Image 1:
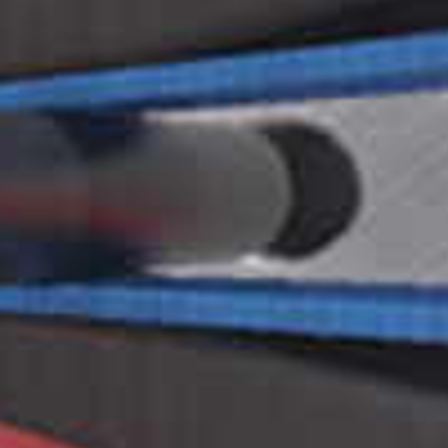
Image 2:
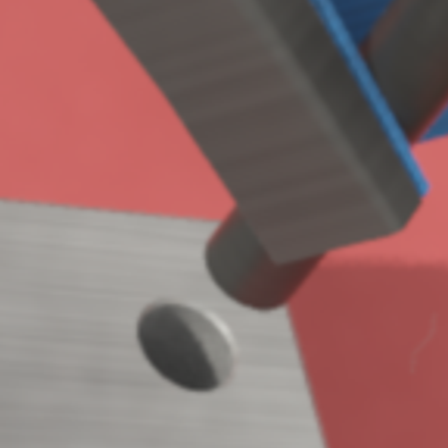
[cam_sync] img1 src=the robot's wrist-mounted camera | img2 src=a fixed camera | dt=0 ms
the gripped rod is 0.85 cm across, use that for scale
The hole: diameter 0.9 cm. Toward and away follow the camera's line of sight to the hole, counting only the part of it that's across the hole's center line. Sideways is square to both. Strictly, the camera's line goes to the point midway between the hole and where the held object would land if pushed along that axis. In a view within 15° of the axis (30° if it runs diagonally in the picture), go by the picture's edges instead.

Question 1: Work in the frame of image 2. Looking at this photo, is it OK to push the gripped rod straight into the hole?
Yes. It's lined up and straight, so slide it straight in.
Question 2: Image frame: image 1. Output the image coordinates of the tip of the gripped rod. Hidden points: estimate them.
(212, 193)
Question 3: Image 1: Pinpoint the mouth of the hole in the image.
(278, 192)
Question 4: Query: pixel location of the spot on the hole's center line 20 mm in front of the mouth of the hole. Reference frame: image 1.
(161, 195)
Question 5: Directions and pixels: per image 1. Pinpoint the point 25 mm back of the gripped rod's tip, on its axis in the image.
(33, 197)
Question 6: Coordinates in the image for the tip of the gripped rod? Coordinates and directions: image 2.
(249, 268)
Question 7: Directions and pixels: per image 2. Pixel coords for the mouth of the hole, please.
(188, 344)
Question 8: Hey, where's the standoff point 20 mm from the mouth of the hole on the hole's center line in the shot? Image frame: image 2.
(295, 208)
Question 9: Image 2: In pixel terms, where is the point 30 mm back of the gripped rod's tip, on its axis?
(424, 46)
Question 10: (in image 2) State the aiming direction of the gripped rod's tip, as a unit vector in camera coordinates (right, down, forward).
[-0.46, 0.59, 0.67]
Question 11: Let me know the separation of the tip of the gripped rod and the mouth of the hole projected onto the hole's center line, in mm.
11.5 mm
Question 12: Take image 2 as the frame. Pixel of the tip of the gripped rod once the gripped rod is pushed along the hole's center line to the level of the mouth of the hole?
(188, 346)
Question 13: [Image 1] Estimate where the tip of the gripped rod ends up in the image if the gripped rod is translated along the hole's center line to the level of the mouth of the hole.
(276, 191)
